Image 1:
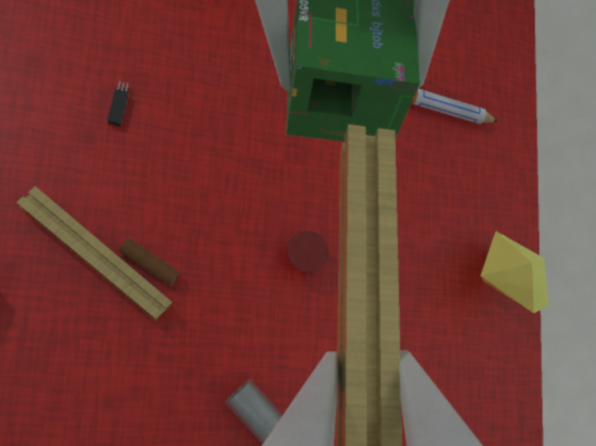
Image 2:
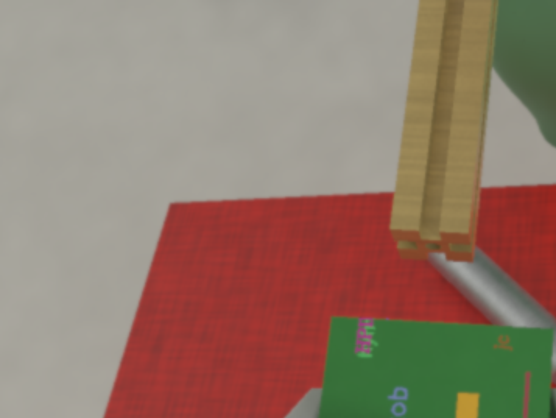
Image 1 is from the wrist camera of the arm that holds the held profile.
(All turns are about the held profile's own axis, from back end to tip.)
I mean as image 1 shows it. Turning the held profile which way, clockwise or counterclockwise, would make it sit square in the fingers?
Counterclockwise
